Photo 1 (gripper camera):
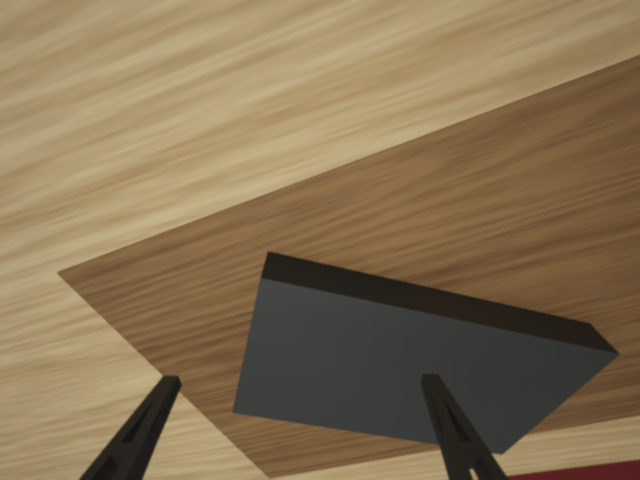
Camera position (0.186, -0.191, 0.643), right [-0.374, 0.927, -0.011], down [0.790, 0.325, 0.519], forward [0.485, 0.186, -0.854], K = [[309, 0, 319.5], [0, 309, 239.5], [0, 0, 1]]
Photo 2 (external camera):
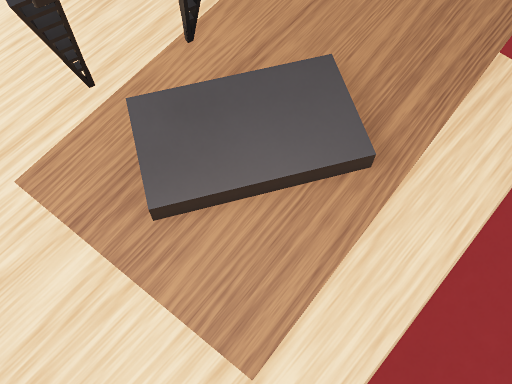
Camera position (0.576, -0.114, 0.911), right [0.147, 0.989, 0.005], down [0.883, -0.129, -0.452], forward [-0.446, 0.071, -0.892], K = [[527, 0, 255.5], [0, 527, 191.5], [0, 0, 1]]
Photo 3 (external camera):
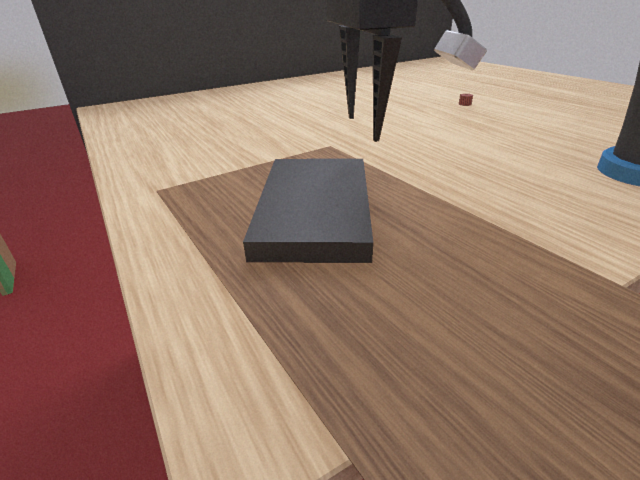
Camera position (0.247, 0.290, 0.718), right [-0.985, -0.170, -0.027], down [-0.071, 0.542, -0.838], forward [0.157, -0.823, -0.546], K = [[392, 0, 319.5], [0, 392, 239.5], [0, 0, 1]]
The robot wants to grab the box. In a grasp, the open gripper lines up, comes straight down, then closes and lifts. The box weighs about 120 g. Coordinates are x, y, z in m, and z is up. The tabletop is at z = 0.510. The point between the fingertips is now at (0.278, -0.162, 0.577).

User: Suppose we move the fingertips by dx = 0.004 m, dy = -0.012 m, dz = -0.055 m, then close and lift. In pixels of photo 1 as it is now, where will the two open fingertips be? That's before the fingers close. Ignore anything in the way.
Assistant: (199, 278) and (366, 276)

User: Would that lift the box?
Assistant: No.
